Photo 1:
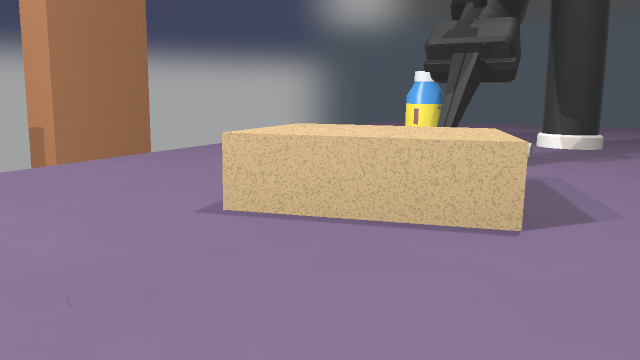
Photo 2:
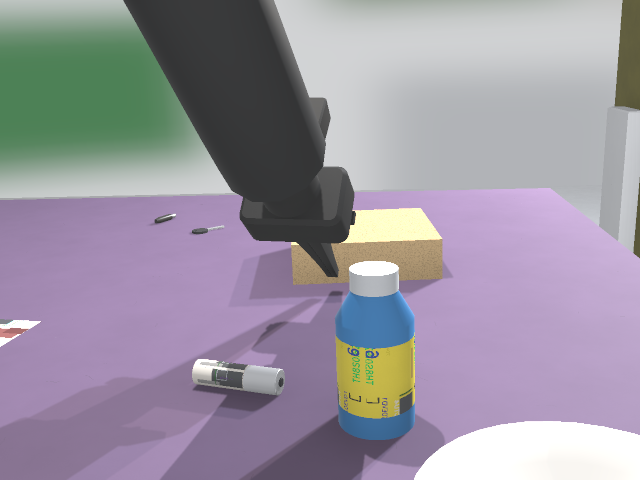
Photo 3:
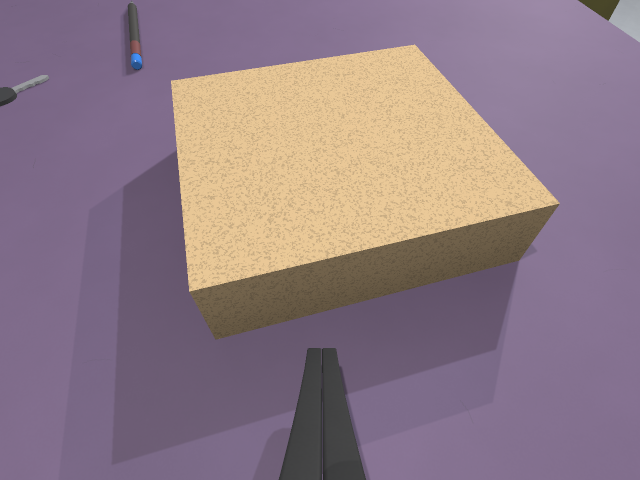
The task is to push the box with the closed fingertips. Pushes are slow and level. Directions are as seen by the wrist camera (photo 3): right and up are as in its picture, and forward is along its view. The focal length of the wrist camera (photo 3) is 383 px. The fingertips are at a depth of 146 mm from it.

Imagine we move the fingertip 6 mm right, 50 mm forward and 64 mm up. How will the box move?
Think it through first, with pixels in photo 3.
The push goes from (321, 356) to (332, 201).
In photo 3, it goes mostly up.
The center of mass is at (333, 164).
The push's line passes through the center of mass.
Pushing up, through the center of mass, slides it with almost no turn.
Answer: It slides along with almost no turn.

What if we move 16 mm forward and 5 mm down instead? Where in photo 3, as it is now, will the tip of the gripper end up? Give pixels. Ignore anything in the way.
(321, 356)

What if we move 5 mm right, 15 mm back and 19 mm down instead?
(336, 425)

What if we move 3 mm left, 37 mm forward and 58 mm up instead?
(314, 211)

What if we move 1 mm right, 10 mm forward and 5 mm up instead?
(324, 335)

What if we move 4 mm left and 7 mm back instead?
(311, 361)
